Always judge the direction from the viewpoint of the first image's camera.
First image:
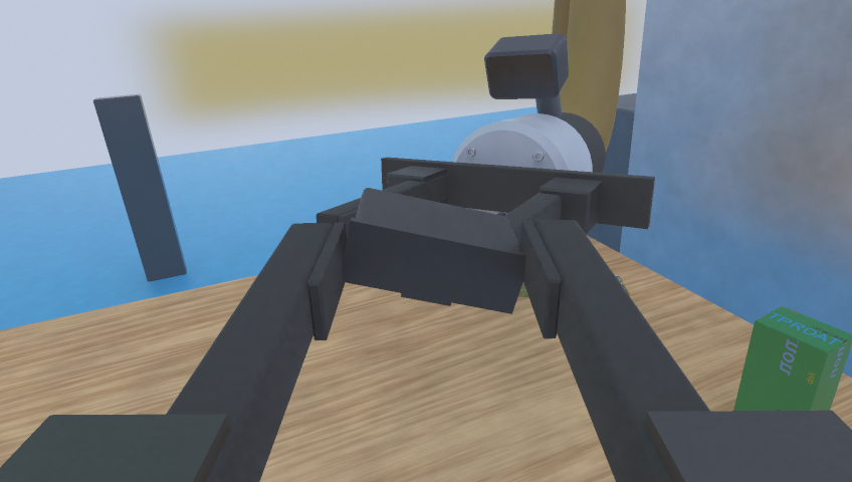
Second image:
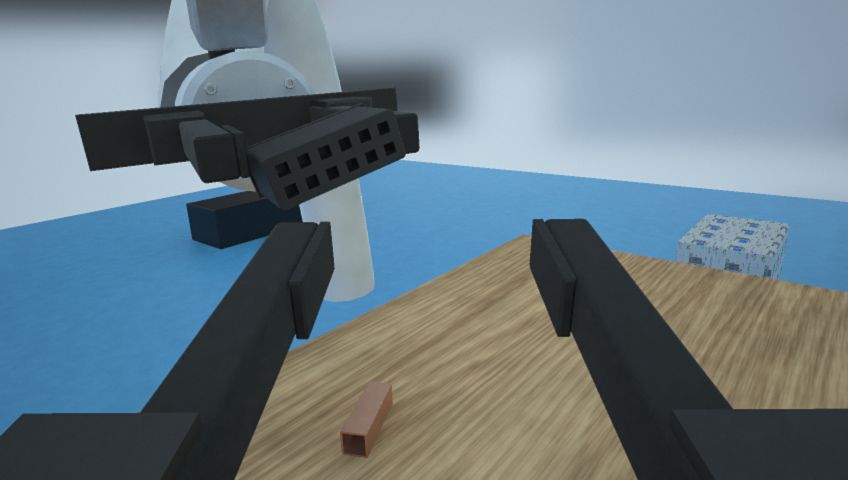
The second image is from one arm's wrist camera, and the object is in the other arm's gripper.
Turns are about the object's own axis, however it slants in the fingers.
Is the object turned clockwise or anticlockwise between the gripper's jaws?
clockwise

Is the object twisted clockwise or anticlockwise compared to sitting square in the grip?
clockwise

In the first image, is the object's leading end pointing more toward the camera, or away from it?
away
